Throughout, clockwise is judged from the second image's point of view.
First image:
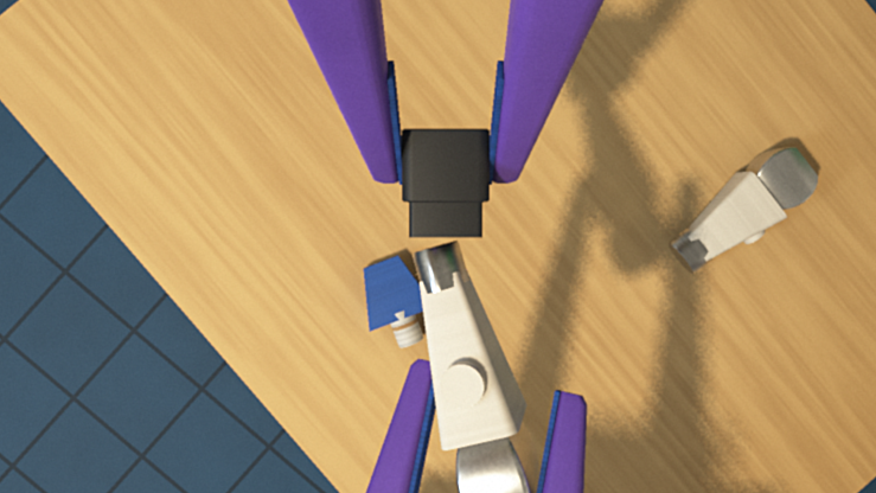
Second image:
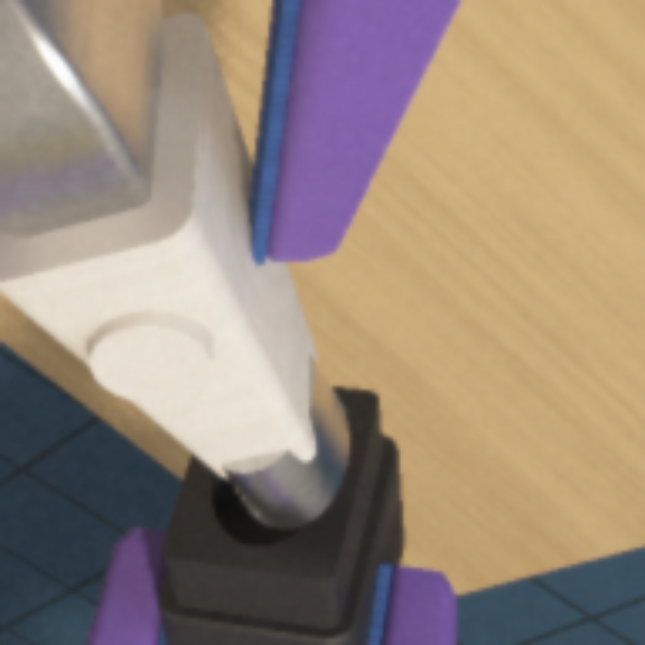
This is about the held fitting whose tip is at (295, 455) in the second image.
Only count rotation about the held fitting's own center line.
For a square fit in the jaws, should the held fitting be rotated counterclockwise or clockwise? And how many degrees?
counterclockwise, 7°
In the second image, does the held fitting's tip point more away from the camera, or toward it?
away
